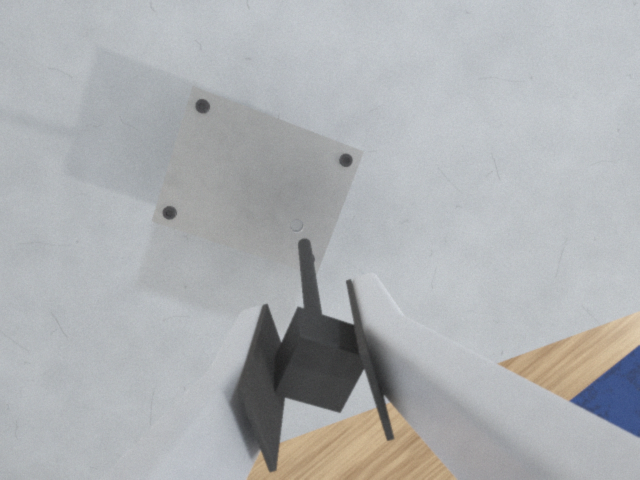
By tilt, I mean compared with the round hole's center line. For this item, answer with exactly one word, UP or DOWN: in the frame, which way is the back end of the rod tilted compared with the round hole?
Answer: DOWN
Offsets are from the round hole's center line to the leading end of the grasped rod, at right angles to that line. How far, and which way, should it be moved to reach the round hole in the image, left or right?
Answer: 1 mm left
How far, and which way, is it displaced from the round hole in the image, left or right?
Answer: 1 mm right
